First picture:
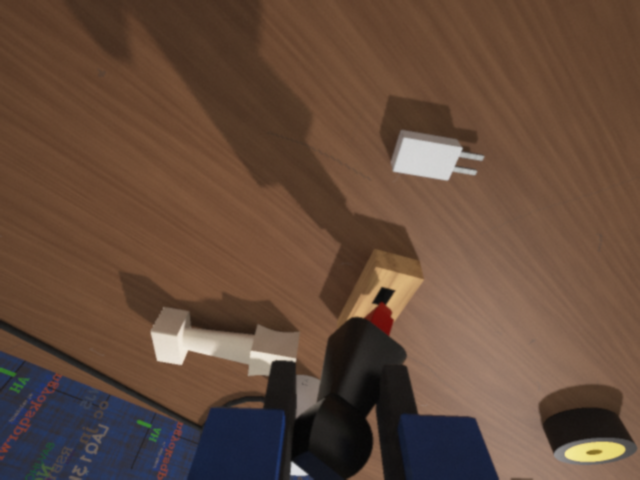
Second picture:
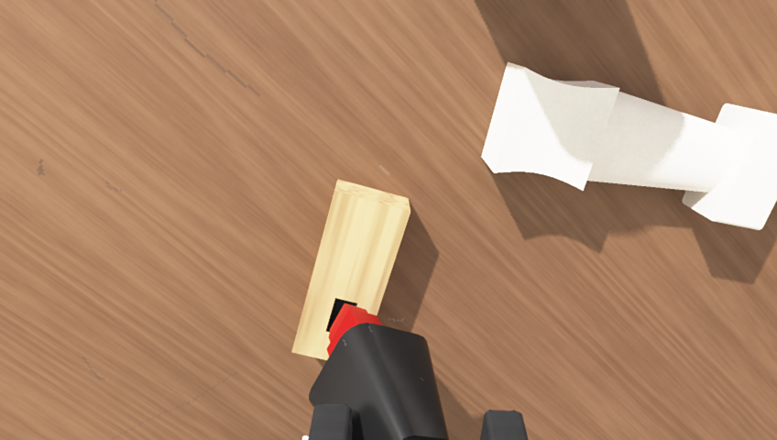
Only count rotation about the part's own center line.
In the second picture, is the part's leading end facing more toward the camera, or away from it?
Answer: Away
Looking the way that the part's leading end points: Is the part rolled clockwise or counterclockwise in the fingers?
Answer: Clockwise
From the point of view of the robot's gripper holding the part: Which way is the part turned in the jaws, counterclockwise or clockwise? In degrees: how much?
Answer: Clockwise, 29 degrees
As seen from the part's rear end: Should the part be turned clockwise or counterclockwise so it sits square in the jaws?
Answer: Counterclockwise
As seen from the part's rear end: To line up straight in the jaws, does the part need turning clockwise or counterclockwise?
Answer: Counterclockwise
